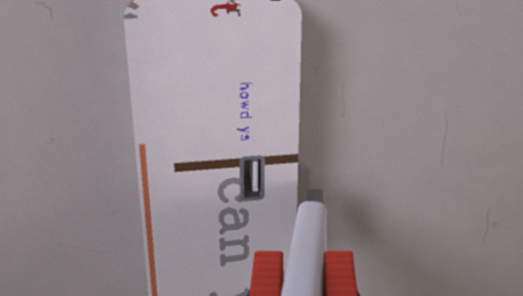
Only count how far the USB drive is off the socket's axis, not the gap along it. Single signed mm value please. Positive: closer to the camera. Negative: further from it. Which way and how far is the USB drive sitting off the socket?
-15

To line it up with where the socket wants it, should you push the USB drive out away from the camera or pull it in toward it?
Pull in

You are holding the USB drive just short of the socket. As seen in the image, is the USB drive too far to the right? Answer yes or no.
Yes

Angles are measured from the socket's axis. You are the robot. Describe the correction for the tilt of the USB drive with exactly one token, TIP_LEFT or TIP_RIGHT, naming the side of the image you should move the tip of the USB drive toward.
TIP_LEFT

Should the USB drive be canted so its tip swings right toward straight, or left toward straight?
Left

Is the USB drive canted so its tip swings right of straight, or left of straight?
Right

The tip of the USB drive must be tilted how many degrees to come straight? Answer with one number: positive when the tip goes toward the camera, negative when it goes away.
+9°

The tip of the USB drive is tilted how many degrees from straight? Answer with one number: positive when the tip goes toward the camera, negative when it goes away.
-9°

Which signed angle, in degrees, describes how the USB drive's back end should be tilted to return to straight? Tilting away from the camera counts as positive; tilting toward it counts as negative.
+9°
